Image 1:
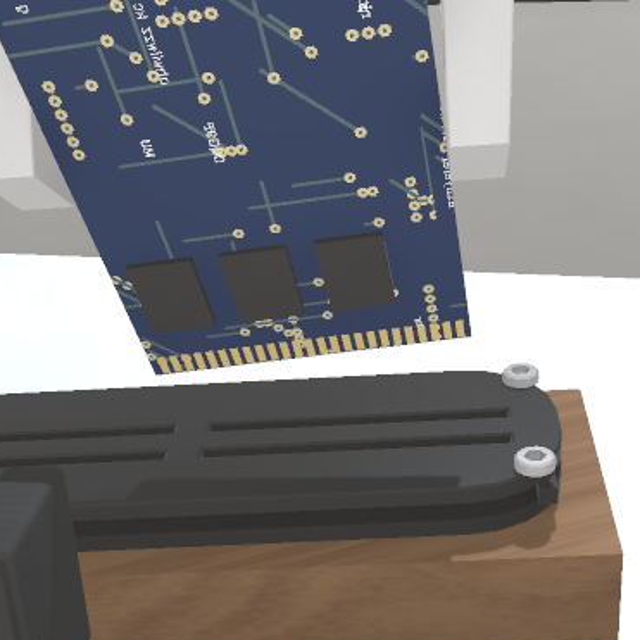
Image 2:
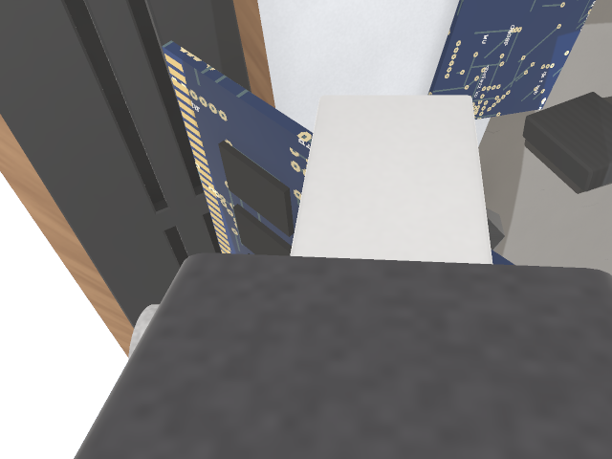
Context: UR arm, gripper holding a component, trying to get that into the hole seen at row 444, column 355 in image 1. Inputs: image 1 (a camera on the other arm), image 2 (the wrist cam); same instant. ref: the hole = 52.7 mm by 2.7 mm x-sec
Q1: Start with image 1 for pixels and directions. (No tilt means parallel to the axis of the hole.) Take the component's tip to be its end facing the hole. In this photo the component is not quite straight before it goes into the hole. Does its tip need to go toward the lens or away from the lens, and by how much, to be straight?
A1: Toward the lens, 19°
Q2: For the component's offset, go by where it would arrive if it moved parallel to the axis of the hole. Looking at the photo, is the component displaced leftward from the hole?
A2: Yes
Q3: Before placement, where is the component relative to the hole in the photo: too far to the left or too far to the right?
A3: It's too far to the left.
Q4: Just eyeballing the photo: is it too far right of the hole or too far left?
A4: It's too far left.
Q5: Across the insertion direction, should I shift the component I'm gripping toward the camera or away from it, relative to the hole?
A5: I should shift it toward the camera.
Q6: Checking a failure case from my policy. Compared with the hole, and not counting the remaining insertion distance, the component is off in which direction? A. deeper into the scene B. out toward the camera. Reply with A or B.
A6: A
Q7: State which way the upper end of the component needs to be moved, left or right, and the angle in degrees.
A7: Right, 7 degrees
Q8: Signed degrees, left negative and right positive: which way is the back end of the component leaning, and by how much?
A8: -7°
